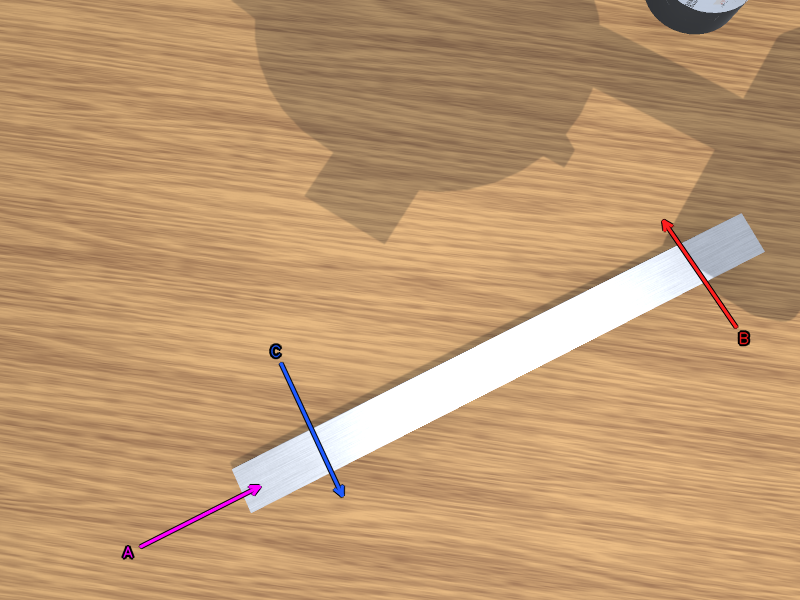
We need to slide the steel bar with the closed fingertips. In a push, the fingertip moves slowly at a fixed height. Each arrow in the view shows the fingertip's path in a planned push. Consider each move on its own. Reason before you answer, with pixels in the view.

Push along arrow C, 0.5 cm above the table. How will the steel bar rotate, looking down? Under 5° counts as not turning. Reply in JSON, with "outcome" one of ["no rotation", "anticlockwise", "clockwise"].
Center of mass: (502, 358)
Path: (281, 363) to (342, 495)
Looking along the push, its line passes 8.1 cm right of the center of mass.
Pushing on the right turns it counterclockwise.
Answer: {"outcome": "anticlockwise"}

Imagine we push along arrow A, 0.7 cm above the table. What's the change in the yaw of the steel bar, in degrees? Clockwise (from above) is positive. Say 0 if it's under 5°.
Center of mass: (502, 358)
Path: (141, 546) to (258, 486)
Looking along the push, its line passes 0.2 cm right of the center of mass.
That leaves almost no lever to turn it.
Answer: 0
